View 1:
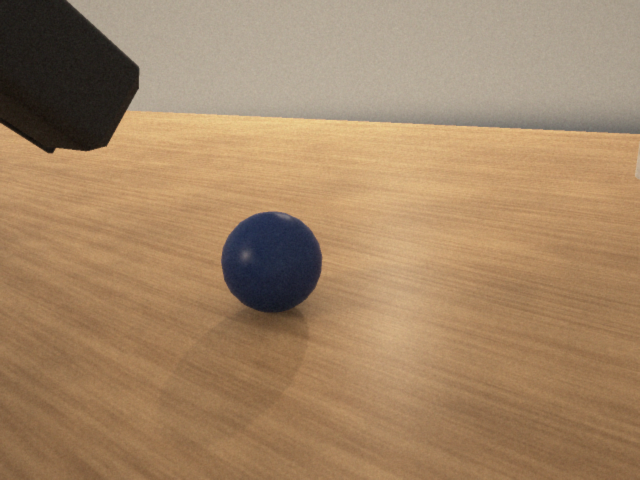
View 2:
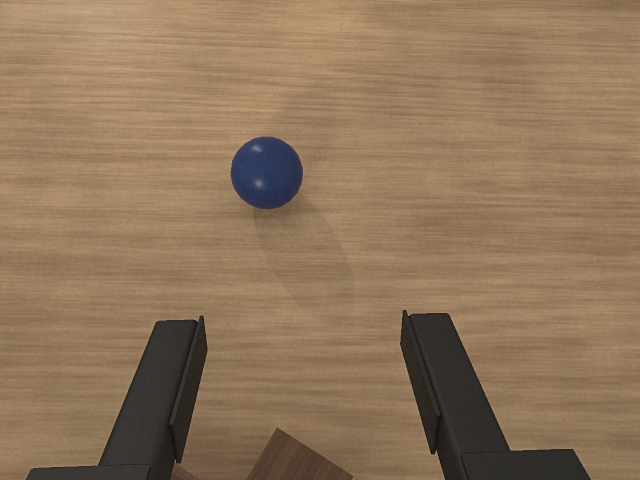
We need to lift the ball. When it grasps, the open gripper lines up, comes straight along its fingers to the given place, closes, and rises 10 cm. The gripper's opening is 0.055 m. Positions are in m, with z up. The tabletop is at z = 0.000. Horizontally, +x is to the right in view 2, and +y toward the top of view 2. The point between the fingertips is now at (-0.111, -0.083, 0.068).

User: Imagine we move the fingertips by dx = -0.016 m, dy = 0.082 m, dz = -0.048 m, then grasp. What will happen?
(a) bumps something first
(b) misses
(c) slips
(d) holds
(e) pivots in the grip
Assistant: d

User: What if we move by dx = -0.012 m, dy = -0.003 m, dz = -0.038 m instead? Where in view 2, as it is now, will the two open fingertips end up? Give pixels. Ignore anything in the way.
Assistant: (189, 365) and (349, 361)
